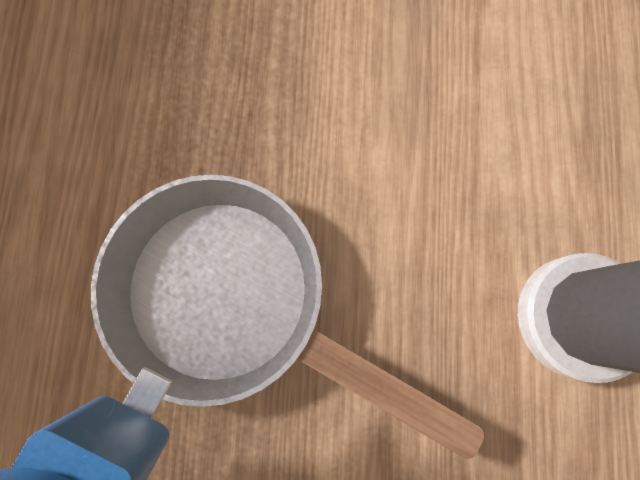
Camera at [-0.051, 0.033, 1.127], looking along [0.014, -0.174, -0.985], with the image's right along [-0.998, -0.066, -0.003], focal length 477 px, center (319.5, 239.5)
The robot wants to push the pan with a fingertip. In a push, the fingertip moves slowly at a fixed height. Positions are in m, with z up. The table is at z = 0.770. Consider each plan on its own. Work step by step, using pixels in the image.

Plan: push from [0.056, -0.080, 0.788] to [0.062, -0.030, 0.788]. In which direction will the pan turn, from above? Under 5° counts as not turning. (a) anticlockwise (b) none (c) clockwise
Center of mass: [226, 295]
Path: [186, 160] to [171, 225]
Looking along the push, its line passes 0.049 m right of the center of mass.
Pushing on the right turns it counterclockwise.
Answer: a

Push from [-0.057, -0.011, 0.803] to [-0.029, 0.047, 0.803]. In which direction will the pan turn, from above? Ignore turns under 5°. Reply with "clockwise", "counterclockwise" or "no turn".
Center of mass: [226, 295]
Path: [334, 259] to [285, 343]
Looking along the push, its line passes 0.055 m left of the center of mass.
Pushing on the left turns it clockwise.
Answer: clockwise

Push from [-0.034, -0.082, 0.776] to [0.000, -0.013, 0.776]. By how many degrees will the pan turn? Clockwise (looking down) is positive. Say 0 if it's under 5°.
Center of mass: [226, 295]
Path: [308, 169] to [256, 257]
Looking along the push, its line passes 0.003 m left of the center of mass.
That leaves almost no lever to turn it.
Answer: 0

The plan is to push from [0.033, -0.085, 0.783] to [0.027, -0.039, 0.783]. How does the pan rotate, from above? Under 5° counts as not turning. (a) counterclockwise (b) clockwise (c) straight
Center of mass: [226, 295]
Path: [219, 157] to [222, 218]
Looking along the push, its line passes 0.001 m right of the center of mass.
That leaves almost no lever to turn it.
Answer: c
